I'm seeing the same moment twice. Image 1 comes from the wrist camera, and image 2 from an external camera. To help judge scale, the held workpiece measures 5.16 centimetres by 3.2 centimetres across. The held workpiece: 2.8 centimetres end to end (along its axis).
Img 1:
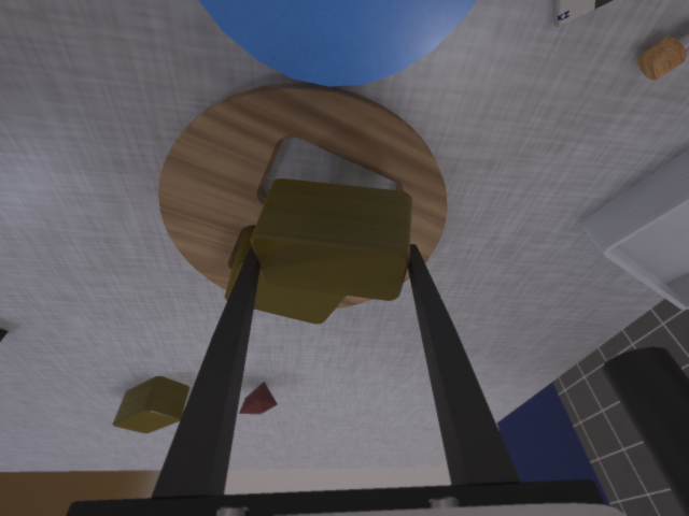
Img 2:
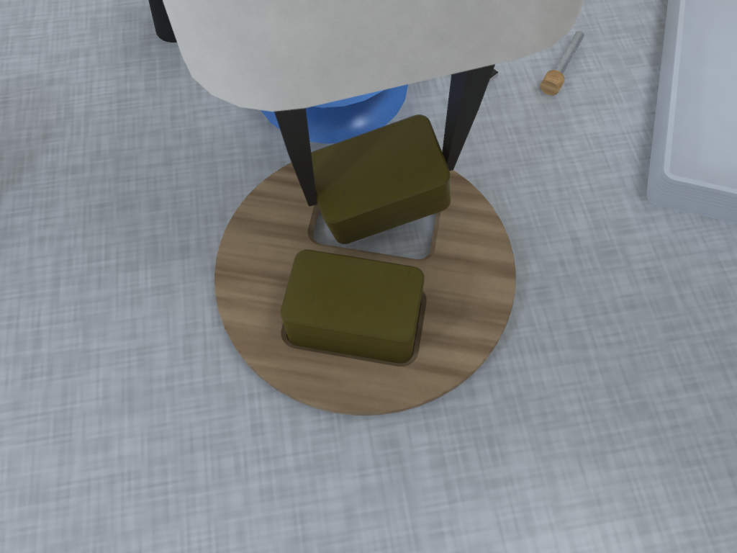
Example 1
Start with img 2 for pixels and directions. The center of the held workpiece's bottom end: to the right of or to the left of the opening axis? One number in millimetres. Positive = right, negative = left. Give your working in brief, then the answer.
Leading end at [384, 194], opening at [375, 217]
Gap along the axis ≈ 14.3 mm
Pushed straight in, it lands at [383, 212]
Its miss has a component of 8.1 px right
Scale that way ≈ 2.24 px/mm
Offset = 8.1 / 2.24 = 3.6 mm
Final answer: 3.6
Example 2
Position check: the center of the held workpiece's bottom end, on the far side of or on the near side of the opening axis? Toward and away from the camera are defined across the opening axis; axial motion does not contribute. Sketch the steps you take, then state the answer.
Img 2: leading end at [384, 194], opening at [375, 217]
Img 1: leading end at [341, 213], opening at [330, 194]
Let g be the gap along the axis, d the offset away from img 2's camera, and s the offset to the right in img 2
s ≈ 3.6 mm
In img 2 it looks 9.8 mm out along the axis: 0.53 g + 0.85 d - 0.01 s = 9.8
In img 1 it looks 7.3 mm out along the axis: 0.59 g - 0.77 d + 0.25 s = 7.3
Solving: g = 14.3 mm, d = 2.7 mm
Final answer: far side
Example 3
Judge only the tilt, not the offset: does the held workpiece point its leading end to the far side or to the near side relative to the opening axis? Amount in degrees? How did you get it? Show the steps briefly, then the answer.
Leading end at [384, 194]
20 mm back along its center line: [378, 175]
If it were straight, that would be at [385, 166]
The difference has a component of 8.4 px to the near side
At about 2.06 px/mm, that's 8.4 / 2.06 = 4.1 mm
Its rear end leans asin(4.1 / 20) = 12° that way, so its leading end points to the far side
Final answer: far side, 12 degrees
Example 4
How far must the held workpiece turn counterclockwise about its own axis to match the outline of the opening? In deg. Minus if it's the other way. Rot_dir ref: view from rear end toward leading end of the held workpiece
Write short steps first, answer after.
Across its leading end, its midline runs from [329, 213] to [439, 175]
Matched to the opening, that would run from [327, 188] to [442, 200]
So it's rolled about 27° counterclockwise
Final answer: -27
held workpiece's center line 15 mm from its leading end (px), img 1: [335, 243]
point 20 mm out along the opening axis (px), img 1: [331, 225]
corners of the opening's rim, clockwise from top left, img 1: [285, 135], [403, 188], [364, 239], [258, 200]
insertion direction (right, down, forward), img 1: [-0.04, -0.73, 0.69]
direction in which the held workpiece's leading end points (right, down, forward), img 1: [0.15, -0.81, 0.56]
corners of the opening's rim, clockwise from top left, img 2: [325, 178], [438, 196], [428, 258], [309, 239]
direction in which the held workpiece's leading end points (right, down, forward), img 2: [0.13, 0.26, 0.96]
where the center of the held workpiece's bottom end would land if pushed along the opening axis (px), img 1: [340, 191]
